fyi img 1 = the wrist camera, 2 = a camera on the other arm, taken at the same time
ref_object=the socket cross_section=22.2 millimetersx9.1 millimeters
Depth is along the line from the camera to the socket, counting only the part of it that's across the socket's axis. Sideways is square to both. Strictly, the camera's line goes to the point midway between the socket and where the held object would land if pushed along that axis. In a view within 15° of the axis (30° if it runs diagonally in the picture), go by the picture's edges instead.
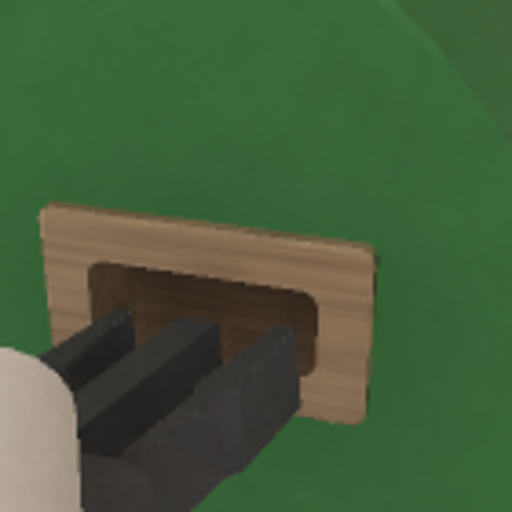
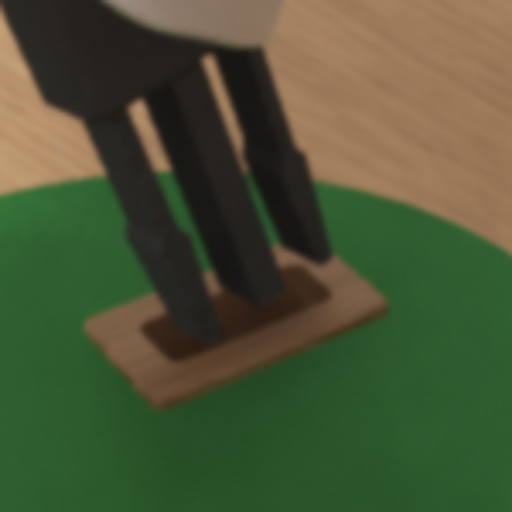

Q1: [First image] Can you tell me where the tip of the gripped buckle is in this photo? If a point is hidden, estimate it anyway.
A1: (204, 358)
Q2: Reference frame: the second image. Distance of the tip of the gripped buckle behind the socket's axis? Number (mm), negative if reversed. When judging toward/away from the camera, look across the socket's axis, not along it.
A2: -1.1
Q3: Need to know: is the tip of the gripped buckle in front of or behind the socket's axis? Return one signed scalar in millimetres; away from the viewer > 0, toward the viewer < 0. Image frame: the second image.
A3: -1.1
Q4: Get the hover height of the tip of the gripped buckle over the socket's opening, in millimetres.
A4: 3.2
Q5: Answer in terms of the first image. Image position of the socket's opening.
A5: (200, 319)
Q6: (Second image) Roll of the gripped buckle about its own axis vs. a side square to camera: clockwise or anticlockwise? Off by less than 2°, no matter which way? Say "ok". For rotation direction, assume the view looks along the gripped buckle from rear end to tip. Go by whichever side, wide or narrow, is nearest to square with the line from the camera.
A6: anticlockwise
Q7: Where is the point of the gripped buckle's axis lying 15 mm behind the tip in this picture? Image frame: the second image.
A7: (208, 174)
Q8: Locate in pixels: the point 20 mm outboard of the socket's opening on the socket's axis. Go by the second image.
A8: (213, 153)
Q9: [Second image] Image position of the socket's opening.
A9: (237, 311)
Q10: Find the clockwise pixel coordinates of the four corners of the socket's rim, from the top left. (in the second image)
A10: (134, 325), (297, 260), (337, 296), (172, 365)
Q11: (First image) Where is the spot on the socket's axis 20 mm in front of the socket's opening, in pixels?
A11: (119, 442)
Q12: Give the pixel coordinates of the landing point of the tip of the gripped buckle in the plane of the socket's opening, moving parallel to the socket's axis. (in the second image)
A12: (257, 314)
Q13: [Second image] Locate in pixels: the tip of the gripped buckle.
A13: (254, 291)
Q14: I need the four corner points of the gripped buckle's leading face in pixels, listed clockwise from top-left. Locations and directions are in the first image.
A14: (112, 308), (295, 327), (301, 409), (123, 385)
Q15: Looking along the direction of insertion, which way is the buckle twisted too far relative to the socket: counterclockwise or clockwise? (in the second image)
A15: counterclockwise
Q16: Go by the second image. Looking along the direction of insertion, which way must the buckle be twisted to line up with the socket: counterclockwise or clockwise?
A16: clockwise
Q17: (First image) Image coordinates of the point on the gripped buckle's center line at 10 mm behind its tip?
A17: (148, 403)
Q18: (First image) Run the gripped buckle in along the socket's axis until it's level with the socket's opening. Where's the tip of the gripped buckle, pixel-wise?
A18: (216, 339)
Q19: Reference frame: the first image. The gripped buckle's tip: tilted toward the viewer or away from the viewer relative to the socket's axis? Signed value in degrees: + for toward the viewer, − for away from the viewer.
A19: -2
